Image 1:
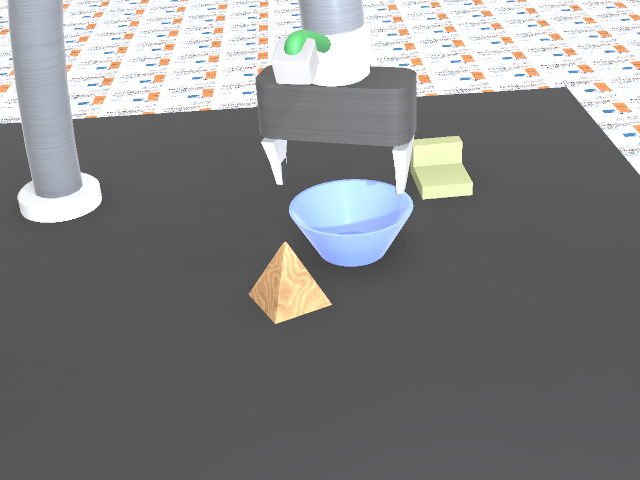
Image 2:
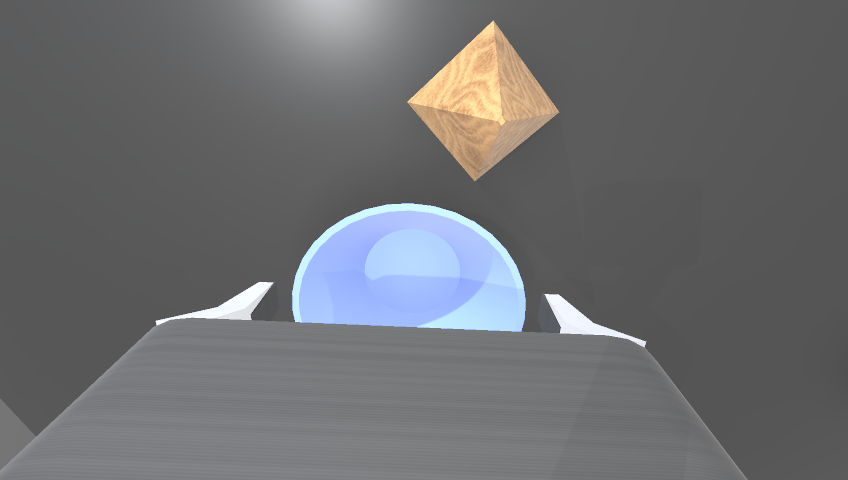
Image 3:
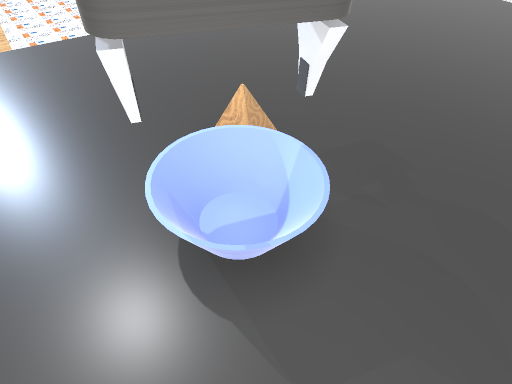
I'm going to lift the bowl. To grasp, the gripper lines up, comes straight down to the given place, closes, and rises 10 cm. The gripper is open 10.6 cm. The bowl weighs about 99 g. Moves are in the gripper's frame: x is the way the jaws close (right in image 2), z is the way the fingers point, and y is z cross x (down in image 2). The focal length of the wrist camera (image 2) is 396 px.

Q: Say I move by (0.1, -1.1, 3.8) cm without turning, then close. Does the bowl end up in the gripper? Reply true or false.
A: false

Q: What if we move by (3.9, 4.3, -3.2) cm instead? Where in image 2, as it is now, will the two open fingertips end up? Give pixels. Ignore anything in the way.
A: (364, 443) and (646, 455)

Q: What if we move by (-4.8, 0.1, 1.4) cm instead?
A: (180, 275) and (422, 285)

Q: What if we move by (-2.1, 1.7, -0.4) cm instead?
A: (228, 333) and (485, 344)

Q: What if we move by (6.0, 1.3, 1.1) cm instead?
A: (424, 312) and (662, 322)
